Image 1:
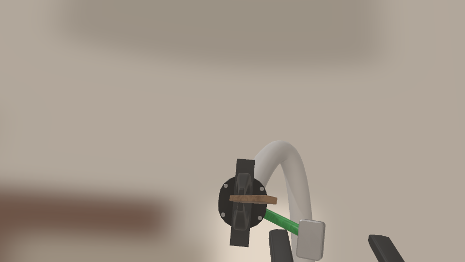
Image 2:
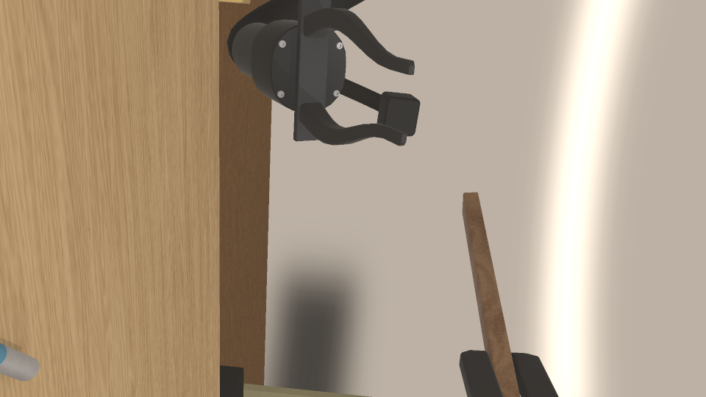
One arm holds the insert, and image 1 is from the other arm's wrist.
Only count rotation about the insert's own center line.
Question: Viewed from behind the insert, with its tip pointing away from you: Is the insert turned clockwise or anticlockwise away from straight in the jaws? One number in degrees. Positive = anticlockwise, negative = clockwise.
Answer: 6.9
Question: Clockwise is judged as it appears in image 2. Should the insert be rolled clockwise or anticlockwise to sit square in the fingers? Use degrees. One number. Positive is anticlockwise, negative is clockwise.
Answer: -6.9
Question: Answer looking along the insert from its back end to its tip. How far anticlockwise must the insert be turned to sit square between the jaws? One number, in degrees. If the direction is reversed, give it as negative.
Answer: -6.9
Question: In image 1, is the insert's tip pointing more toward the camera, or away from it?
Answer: toward
